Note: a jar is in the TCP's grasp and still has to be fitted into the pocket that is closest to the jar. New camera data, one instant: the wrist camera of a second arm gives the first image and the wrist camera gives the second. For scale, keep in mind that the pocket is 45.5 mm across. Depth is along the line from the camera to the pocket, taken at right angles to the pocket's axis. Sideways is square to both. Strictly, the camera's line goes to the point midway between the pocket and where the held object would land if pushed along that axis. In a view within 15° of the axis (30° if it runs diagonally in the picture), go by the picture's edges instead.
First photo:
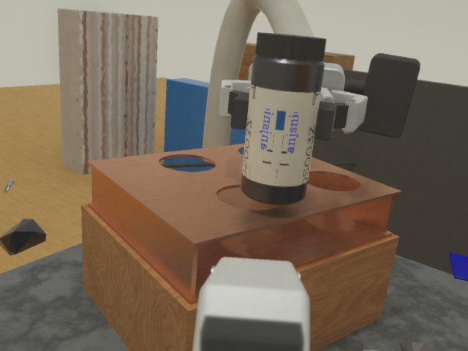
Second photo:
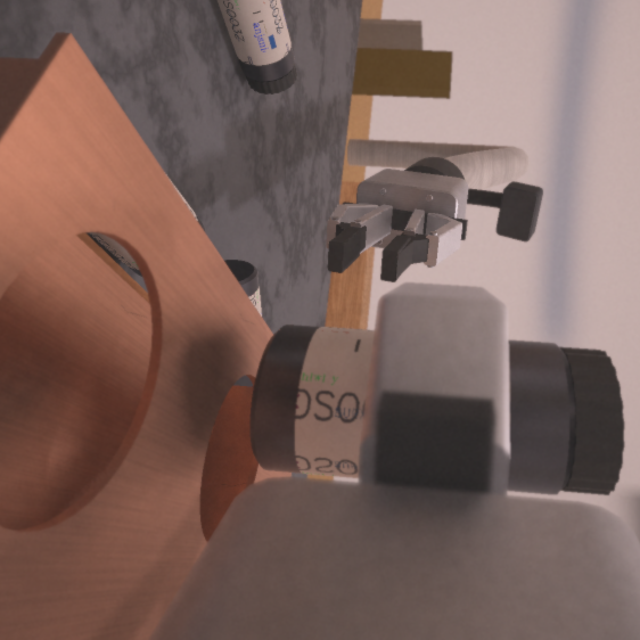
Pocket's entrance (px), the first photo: (250, 196)
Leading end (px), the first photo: (272, 193)
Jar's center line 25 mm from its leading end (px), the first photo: (277, 156)
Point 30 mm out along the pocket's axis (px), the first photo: (254, 153)
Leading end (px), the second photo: (273, 394)
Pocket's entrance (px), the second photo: (236, 455)
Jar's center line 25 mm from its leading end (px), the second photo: (355, 400)
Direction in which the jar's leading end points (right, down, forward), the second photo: [-1.00, -0.06, 0.06]
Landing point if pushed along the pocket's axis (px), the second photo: (248, 392)
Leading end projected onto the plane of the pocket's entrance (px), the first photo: (271, 204)
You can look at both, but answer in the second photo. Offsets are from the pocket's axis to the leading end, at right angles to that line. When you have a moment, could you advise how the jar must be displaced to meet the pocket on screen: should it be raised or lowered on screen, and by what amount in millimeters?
Lowered, 17.6 mm
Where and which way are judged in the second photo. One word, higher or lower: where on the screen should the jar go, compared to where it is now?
lower
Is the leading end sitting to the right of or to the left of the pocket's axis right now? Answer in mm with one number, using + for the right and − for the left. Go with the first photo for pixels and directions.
+14.2
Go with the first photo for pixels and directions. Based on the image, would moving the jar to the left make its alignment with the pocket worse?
No
